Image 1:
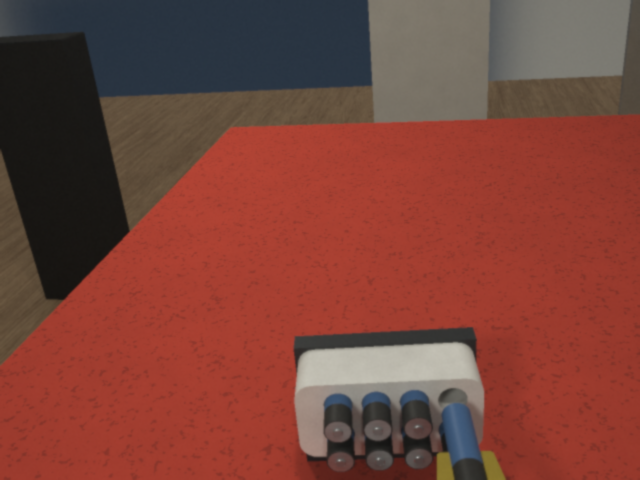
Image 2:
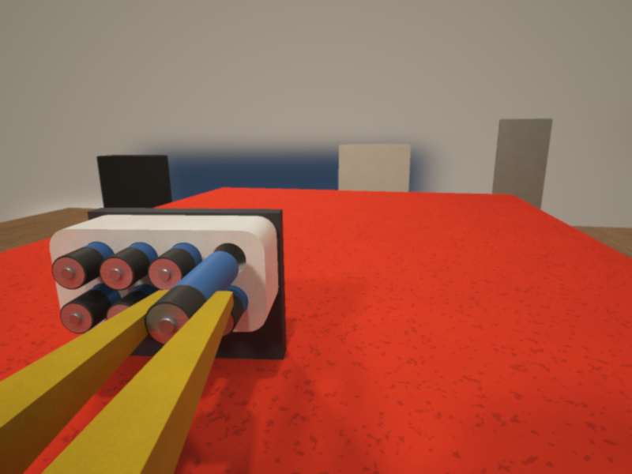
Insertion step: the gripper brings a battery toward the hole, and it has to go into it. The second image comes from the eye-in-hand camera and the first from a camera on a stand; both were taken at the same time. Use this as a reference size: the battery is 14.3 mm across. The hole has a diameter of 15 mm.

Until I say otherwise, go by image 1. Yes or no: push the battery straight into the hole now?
Yes. It's lined up and straight, so push it straight in.
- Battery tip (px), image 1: (455, 413)
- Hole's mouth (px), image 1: (452, 399)
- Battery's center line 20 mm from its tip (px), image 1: (462, 442)
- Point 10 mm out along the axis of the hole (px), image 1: (455, 412)
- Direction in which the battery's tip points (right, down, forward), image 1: [0.04, -0.44, 0.90]
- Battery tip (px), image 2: (221, 267)
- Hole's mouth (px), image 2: (229, 259)
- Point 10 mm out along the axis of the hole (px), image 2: (222, 266)
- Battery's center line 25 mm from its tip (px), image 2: (199, 291)
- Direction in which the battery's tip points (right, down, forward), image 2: [0.06, -0.24, 0.97]
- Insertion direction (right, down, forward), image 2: [0.06, -0.24, 0.97]
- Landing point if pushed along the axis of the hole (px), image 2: (229, 259)
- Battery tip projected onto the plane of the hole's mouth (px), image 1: (452, 399)
